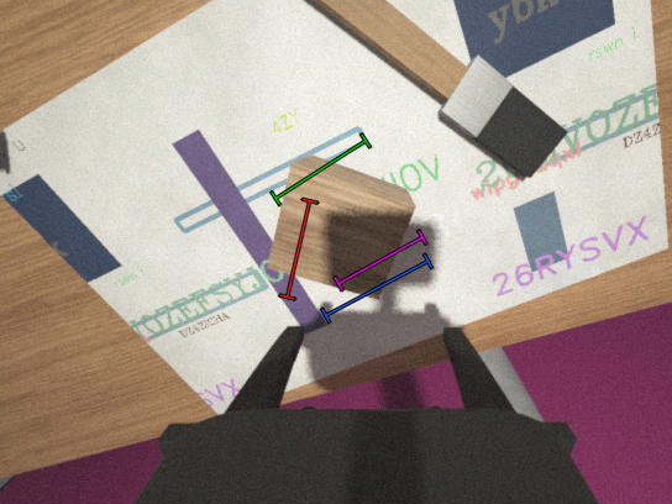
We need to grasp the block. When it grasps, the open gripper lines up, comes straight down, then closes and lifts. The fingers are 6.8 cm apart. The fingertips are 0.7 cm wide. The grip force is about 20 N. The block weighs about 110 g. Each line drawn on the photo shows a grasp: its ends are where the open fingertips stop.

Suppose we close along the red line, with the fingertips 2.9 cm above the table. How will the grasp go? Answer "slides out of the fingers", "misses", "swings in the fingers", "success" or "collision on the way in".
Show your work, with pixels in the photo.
Open fingertips: (287, 297) and (309, 200)
Way in: a finger hits the block at (294, 207).
Answer: collision on the way in
